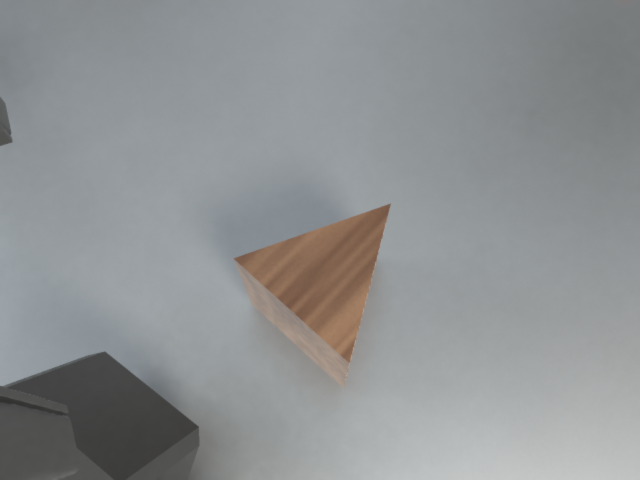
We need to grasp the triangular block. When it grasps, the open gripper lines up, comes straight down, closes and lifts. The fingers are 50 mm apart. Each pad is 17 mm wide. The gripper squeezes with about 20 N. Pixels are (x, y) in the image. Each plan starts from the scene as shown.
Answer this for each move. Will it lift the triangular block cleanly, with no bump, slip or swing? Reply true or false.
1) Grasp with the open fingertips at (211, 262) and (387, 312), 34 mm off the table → true
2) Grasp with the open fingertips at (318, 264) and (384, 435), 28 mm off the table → false
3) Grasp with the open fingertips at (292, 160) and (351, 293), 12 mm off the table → false
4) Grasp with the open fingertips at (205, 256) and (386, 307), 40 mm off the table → true
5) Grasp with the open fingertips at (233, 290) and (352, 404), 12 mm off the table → true
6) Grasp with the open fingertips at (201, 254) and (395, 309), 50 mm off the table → false
